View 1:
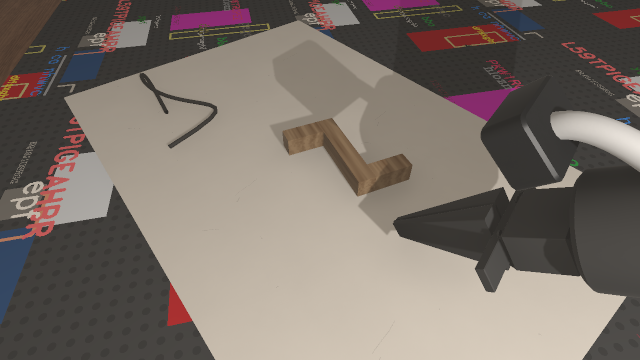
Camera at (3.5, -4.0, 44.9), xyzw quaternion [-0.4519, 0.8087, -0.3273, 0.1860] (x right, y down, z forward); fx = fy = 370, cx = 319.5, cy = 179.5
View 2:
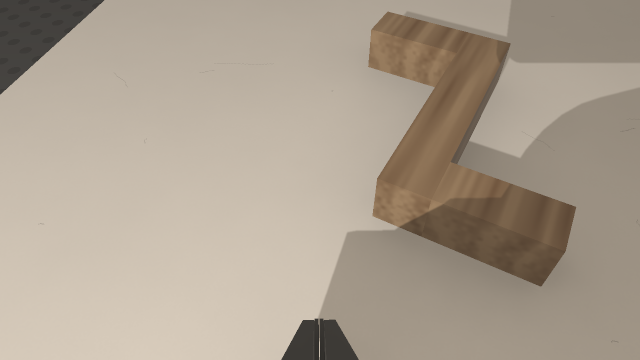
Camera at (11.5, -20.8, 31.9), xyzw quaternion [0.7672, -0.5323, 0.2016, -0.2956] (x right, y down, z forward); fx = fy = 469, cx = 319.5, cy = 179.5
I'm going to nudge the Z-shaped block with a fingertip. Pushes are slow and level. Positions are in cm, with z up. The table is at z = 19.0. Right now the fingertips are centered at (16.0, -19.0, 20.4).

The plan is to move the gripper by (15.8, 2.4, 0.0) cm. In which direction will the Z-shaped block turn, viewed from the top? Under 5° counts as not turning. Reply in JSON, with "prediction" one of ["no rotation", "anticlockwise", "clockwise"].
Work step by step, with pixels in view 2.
The push goes from (319, 342) to (390, 21).
In view 2, it goes mostly up.
The center of mass is at (448, 121). Projected to the push's height, it's at (450, 112).
The push's line passes left of the center of mass.
Pushing up, left of the center of mass, turns it clockwise.
Answer: {"prediction": "clockwise"}
